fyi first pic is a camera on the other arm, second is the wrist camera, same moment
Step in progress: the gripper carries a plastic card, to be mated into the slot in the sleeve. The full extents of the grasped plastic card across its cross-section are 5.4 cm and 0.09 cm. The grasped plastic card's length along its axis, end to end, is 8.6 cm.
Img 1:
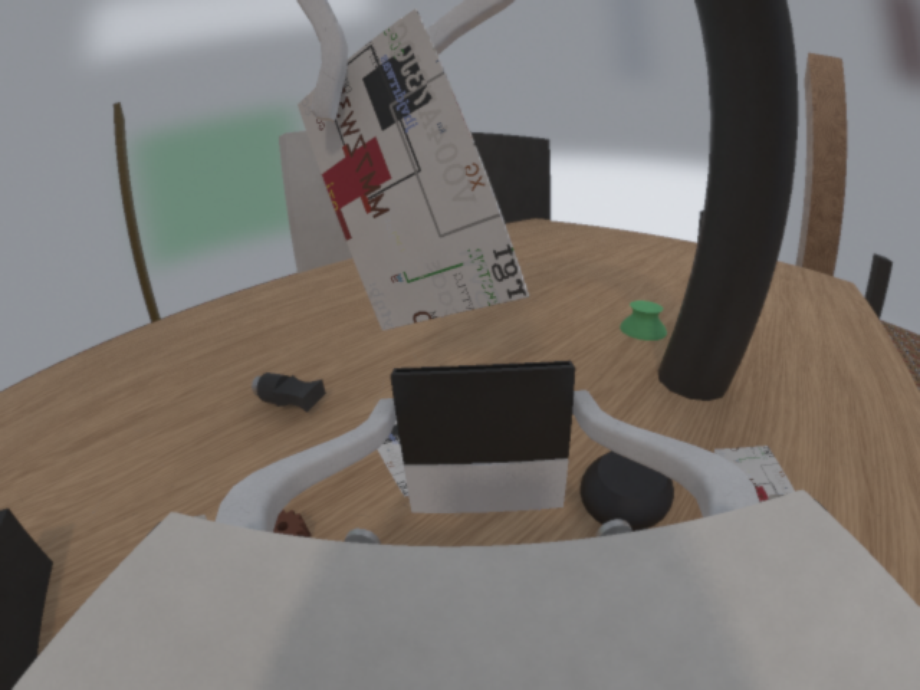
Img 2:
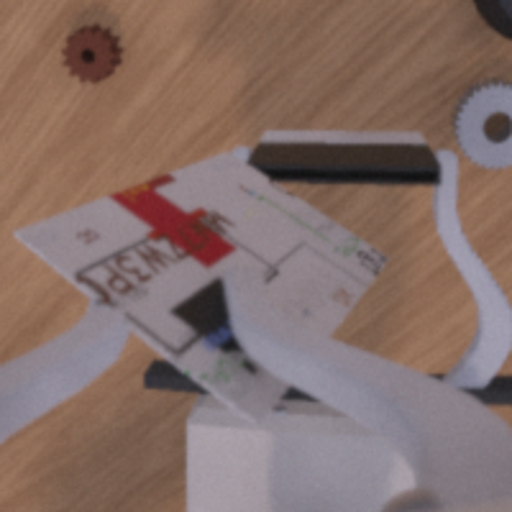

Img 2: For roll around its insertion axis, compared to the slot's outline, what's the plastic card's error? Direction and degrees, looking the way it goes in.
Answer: Clockwise 28.0°

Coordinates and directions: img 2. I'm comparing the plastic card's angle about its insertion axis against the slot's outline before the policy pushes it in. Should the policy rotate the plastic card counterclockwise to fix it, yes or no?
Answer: Yes.

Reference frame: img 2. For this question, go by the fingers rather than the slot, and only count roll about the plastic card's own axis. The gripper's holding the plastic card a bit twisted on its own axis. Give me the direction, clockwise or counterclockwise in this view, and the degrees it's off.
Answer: Clockwise, 28.8°

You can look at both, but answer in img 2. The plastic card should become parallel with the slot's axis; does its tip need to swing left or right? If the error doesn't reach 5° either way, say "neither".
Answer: Left

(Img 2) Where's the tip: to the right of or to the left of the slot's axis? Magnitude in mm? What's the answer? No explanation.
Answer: 9.9 mm left

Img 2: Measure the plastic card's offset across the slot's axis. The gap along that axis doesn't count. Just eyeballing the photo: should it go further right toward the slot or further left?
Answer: It should go further right.

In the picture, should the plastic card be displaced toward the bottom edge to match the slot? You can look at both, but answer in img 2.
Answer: No

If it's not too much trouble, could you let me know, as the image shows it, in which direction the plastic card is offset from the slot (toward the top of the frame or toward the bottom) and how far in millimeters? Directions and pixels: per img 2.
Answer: Toward the bottom of the frame, 4.4 mm
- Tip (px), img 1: [446, 315]
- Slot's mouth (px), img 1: [482, 367]
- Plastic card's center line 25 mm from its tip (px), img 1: [415, 235]
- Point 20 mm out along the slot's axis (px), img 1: [479, 305]
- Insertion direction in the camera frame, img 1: [0.06, 0.95, 0.32]
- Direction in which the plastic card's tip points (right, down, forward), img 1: [0.34, 0.90, 0.27]
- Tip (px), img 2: [306, 204]
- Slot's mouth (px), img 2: [343, 175]
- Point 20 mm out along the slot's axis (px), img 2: [343, 192]
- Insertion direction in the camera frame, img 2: [0.27, -0.24, 0.93]
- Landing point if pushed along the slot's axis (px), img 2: [309, 187]
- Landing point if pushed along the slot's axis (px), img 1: [450, 373]

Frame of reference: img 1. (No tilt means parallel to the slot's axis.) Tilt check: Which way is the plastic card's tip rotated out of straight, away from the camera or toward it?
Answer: The tip is rotated 2.1° toward the camera.

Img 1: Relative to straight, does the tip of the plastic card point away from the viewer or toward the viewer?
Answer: toward

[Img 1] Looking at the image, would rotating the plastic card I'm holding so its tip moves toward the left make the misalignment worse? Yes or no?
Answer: No

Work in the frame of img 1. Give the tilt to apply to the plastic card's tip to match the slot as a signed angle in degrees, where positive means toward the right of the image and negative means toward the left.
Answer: -16.6°

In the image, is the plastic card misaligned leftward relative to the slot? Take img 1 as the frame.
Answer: Yes

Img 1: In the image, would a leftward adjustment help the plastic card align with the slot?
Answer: No
